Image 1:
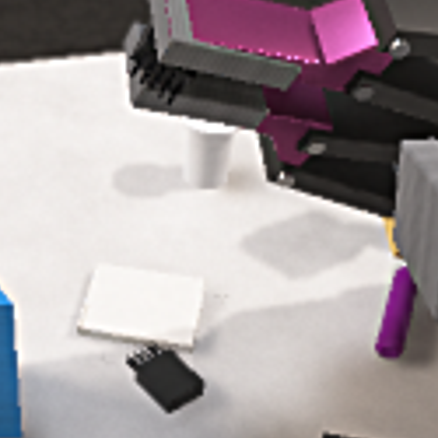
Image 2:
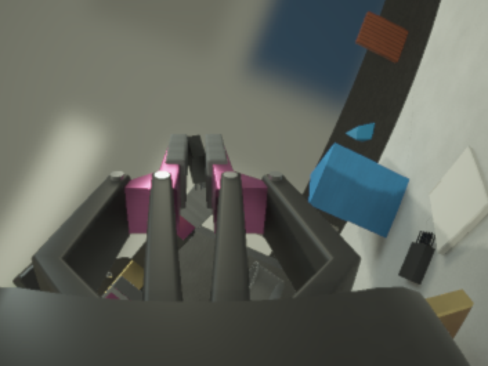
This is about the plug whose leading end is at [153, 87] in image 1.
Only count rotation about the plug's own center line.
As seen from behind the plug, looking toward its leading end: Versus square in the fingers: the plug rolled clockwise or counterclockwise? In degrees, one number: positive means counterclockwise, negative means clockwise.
11
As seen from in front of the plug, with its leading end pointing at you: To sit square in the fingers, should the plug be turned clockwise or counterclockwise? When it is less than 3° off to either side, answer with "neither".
Counterclockwise
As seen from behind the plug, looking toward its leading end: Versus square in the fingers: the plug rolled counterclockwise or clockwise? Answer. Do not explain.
Counterclockwise
